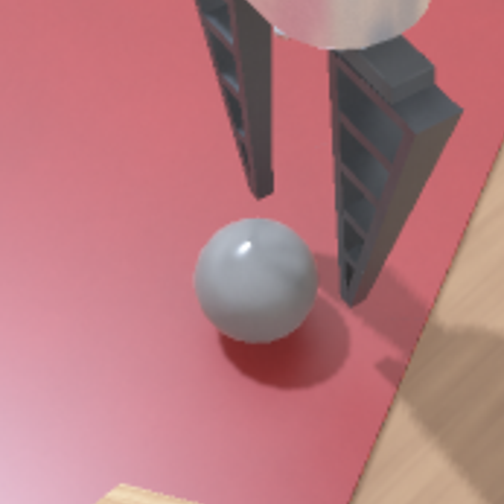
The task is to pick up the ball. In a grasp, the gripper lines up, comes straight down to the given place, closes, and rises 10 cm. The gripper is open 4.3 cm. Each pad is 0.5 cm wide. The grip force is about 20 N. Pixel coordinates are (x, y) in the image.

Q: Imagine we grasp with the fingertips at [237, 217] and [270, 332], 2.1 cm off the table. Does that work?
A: Yes.
